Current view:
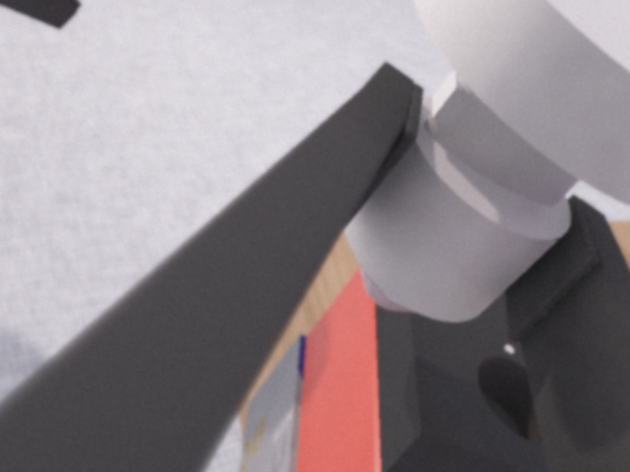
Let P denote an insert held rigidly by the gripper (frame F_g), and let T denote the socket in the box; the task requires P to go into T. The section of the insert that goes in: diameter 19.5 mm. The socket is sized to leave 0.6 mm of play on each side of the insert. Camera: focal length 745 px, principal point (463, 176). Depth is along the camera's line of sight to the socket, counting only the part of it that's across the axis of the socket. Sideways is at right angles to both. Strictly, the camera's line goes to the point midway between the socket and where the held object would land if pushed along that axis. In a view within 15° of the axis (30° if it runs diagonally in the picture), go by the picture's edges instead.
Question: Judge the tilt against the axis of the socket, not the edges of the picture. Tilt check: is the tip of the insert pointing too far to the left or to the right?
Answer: left

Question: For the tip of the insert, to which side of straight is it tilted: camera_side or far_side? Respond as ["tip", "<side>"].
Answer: ["tip", "far_side"]

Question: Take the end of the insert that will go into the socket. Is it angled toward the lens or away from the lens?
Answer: Away from the lens

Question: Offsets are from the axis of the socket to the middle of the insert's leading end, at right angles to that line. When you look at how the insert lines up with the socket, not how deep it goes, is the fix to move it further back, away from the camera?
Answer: Yes

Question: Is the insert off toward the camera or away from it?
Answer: toward

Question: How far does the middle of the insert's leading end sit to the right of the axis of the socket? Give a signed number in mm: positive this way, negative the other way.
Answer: -31.6

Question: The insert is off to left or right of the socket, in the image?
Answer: Left

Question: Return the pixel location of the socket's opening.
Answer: (520, 398)

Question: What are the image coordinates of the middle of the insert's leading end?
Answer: (385, 290)

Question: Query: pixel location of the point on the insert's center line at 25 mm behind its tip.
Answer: (467, 194)

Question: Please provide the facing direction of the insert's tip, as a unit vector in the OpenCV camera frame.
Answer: [-0.57, 0.68, 0.45]

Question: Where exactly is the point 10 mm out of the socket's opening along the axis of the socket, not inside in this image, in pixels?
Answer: (552, 365)

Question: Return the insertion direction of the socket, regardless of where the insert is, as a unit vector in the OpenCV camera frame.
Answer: [-0.57, 0.73, 0.37]

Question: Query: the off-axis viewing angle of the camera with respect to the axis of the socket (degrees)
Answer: 58.6°

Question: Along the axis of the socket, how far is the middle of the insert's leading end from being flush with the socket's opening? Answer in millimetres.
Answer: 8.4 mm

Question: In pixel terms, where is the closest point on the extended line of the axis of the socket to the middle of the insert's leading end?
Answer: (546, 371)

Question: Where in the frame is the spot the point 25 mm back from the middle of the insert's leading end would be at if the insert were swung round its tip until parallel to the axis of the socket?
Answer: (467, 186)

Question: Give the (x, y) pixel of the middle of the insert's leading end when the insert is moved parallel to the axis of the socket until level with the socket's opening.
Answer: (360, 322)
